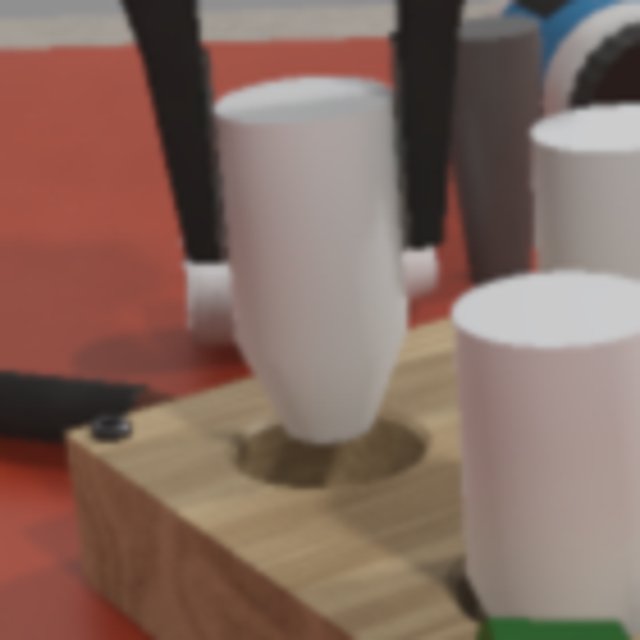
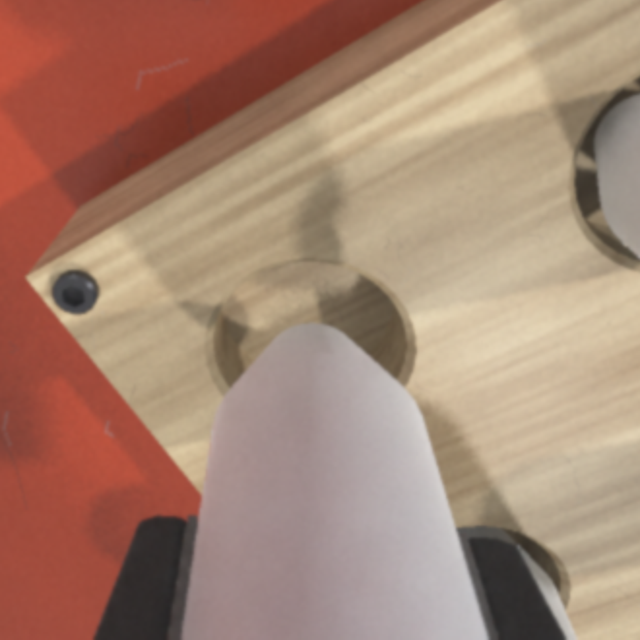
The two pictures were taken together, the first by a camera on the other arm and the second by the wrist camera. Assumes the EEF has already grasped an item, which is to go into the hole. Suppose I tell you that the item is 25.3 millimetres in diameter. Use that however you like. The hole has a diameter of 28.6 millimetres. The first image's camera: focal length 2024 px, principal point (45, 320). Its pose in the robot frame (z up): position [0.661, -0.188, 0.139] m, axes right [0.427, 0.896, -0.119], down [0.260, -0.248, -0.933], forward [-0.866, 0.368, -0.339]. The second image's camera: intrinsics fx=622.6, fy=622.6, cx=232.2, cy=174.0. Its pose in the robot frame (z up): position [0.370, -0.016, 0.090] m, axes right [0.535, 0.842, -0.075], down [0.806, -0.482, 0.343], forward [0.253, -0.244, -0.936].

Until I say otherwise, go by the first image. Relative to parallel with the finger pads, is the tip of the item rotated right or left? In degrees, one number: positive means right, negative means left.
0.1

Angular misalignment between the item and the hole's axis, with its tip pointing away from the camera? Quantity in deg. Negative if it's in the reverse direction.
0.0

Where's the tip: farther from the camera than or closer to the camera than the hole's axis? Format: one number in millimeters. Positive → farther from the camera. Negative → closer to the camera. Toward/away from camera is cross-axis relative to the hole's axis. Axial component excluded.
0.5

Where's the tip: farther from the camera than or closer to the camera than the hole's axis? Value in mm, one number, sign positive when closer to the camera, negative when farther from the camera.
-0.5
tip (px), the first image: (328, 424)
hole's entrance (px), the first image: (328, 445)
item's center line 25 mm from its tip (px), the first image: (316, 268)
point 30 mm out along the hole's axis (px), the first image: (313, 257)
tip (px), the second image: (312, 362)
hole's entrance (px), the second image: (309, 352)
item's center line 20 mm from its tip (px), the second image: (319, 475)
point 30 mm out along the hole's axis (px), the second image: (321, 532)
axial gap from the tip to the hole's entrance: 3.1 mm
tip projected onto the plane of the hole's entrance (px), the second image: (311, 349)
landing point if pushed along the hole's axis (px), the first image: (330, 443)

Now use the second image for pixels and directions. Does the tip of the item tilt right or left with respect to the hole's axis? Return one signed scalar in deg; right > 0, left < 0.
0.1
